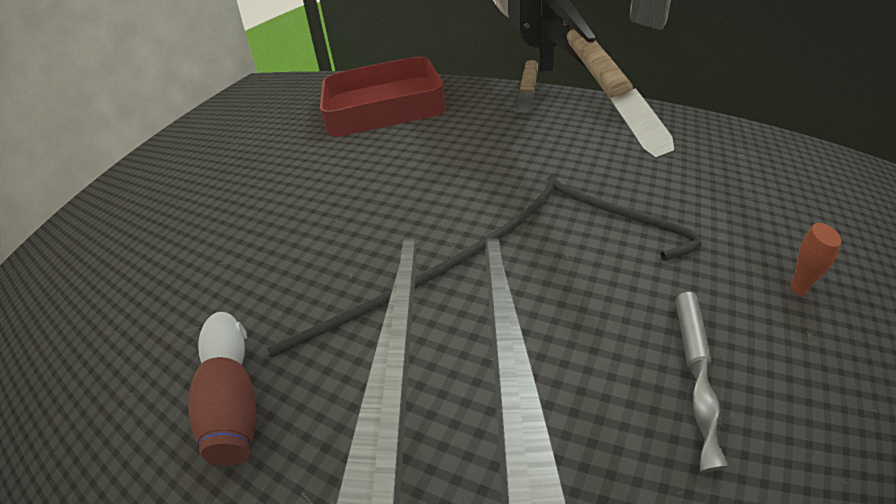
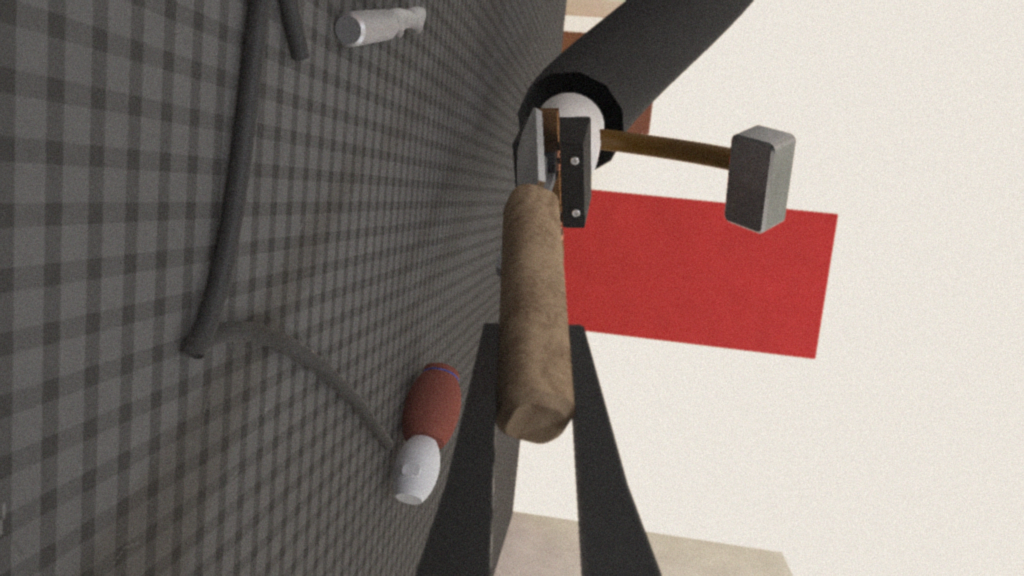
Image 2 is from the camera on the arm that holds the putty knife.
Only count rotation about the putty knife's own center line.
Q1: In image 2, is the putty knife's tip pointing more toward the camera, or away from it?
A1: away

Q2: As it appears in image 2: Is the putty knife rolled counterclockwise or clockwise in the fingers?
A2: clockwise

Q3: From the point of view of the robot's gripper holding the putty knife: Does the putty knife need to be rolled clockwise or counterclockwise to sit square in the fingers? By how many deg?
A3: counterclockwise, 20.4°
